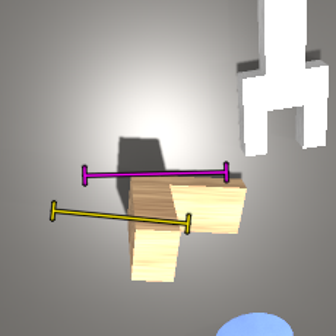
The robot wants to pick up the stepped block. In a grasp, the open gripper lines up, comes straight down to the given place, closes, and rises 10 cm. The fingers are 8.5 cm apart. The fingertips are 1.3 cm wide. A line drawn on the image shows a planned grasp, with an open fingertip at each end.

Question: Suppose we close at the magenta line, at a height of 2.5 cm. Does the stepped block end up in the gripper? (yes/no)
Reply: no
